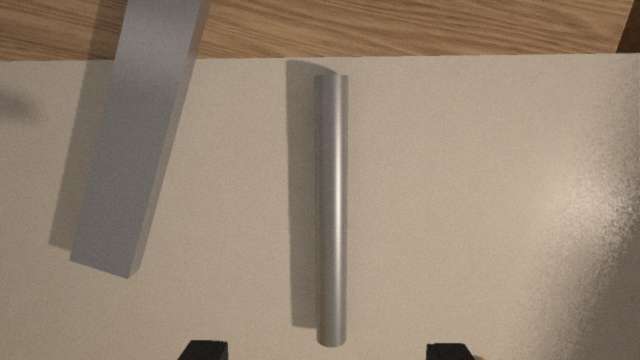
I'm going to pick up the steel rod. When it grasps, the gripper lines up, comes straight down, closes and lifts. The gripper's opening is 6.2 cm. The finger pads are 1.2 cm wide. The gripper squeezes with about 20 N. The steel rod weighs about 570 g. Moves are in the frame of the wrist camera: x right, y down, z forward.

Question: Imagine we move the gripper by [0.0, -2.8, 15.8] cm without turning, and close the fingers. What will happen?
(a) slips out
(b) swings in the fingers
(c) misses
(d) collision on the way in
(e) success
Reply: e

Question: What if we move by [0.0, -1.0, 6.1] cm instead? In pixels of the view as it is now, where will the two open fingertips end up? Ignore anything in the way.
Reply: [258, 277] and [390, 278]

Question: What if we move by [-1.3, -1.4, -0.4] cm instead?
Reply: [183, 318] and [386, 320]
